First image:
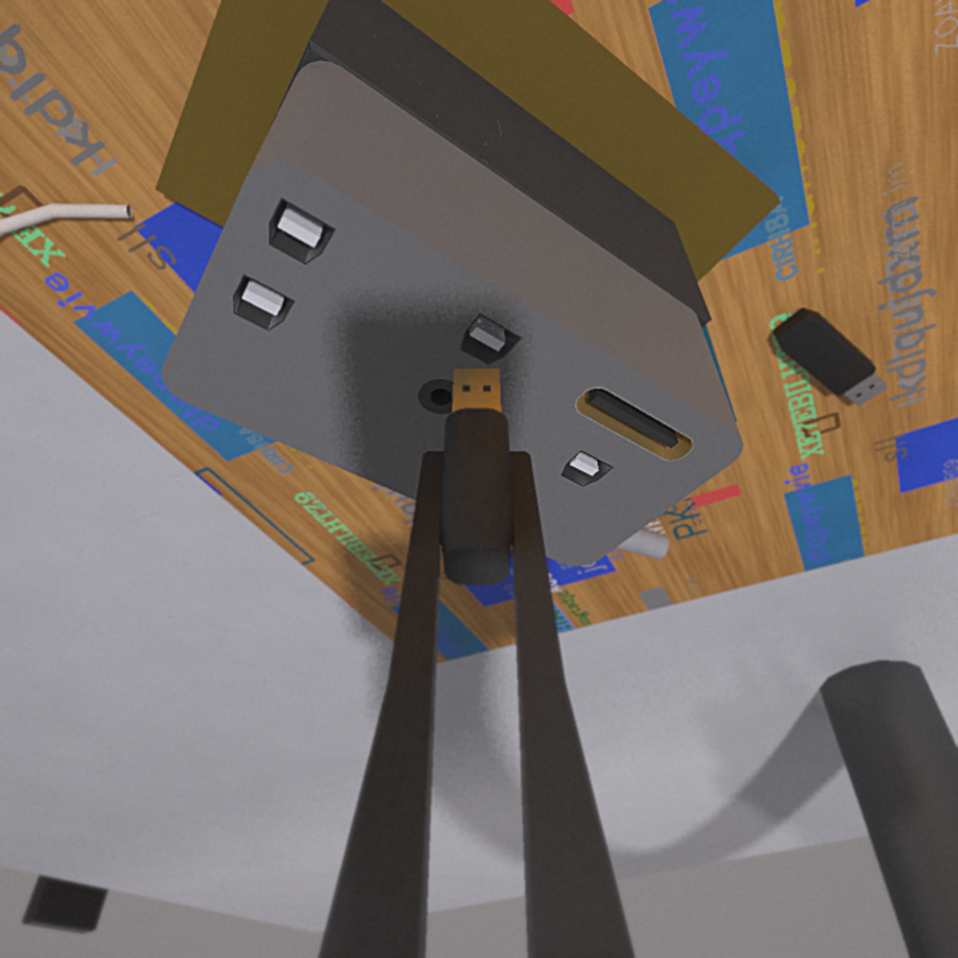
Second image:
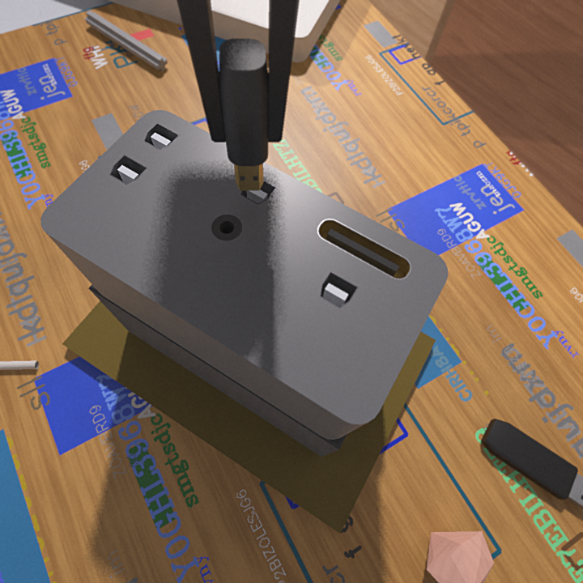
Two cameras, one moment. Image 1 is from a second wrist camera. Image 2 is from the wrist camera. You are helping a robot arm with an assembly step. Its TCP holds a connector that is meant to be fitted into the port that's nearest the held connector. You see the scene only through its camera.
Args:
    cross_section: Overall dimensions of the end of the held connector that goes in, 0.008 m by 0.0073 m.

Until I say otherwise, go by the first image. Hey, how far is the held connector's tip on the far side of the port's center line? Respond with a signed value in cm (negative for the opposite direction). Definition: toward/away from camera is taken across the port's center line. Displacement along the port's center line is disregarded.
0.30
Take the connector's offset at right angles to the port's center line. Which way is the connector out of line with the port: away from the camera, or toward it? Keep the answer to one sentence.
It is out of line away from the camera.
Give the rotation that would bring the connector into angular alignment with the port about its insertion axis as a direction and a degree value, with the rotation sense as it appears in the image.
clockwise 34.4 deg
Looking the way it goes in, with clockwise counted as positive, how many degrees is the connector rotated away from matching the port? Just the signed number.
-34.4
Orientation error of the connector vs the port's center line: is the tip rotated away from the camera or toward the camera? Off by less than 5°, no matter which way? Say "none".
none
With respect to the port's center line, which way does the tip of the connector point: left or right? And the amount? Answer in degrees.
0.0°
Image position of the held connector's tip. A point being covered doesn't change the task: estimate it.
(476, 383)
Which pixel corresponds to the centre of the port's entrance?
(487, 341)
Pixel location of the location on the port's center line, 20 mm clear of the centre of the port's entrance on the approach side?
(488, 414)
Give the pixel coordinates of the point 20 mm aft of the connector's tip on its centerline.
(476, 463)
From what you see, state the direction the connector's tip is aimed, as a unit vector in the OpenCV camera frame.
[0.00, -0.74, 0.67]
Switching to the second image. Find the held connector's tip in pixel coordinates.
(249, 180)
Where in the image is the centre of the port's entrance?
(257, 190)
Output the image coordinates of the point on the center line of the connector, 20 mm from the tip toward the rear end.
(246, 128)
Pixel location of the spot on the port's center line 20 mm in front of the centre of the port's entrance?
(255, 143)
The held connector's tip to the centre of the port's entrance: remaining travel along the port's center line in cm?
0.84 cm
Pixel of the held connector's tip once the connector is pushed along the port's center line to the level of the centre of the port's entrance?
(250, 198)
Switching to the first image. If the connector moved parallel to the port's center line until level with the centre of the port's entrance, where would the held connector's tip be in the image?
(476, 354)
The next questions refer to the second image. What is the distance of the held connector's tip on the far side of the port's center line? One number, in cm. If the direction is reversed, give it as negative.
-0.29
